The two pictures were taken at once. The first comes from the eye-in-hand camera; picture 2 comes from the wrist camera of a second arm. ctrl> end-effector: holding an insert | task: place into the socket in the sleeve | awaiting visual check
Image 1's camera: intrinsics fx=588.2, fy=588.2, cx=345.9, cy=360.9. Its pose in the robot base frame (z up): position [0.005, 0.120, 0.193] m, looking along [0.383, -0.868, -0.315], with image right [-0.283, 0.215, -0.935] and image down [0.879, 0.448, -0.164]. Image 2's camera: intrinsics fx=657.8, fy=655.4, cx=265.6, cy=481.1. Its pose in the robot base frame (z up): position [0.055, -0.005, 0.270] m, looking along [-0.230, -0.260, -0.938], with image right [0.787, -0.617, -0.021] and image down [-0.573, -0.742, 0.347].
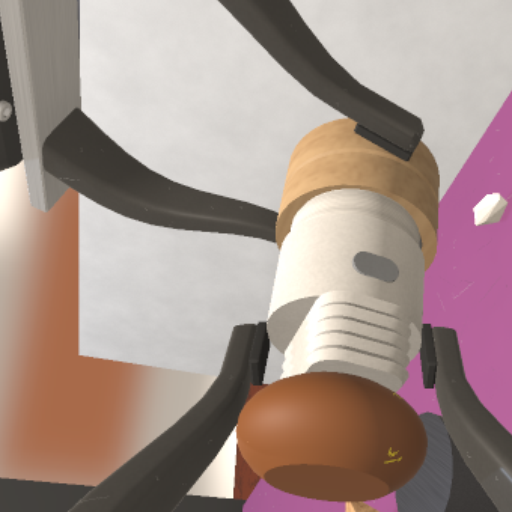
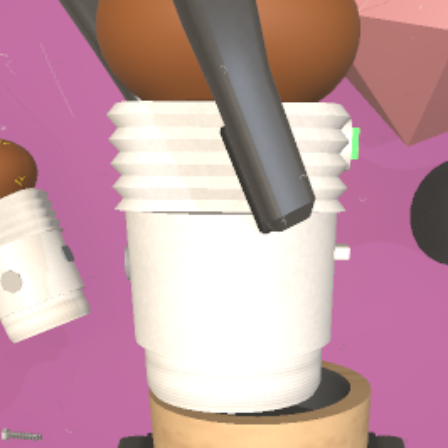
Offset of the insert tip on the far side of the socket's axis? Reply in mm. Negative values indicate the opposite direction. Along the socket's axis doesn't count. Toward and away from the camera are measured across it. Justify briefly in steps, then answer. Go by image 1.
Image 1: tip at [355, 233], socket at [355, 245]
Image 2: tip at [234, 385], socket at [260, 384]
Let g be the gap along the axis, d the offset away from image 1's camera, and s the offset to the right in image 1
s ≈ -0.3 mm
In image 1 it looks -2.9 mm out along the axis: 0.77 g + 0.64 d = -2.9
In image 2 it looks -4.7 mm across the axis (right is positive): 0.97 d - 0.26 s = -4.7
Solving: g = 0.3 mm, d = -4.9 mm
Final answer: -4.9
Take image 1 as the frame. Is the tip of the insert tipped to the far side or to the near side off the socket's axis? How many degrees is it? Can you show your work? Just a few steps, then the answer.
Tip at [355, 233]
50 mm back along its center line: [334, 420]
If it were straight, that would be at [332, 418]
The difference has a component of 1.4 px to the far side
At about 1.89 px/mm, that's 1.4 / 1.89 = 0.7 mm
Its rear end leans asin(0.7 / 50) = 1° that way, so its tip points to the near side
Final answer: 1° to the near side
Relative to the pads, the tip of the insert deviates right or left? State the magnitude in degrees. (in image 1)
4° right
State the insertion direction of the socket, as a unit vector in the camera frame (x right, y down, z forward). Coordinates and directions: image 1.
[0.10, -0.87, 0.48]
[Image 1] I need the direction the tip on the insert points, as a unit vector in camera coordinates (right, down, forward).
[0.10, -0.88, 0.47]
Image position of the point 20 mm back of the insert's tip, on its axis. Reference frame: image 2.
[232, 273]
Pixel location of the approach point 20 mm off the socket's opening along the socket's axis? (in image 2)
[258, 274]
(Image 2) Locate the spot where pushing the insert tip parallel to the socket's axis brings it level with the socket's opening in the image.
[234, 387]
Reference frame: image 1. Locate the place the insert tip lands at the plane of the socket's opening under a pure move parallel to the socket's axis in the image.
[355, 232]
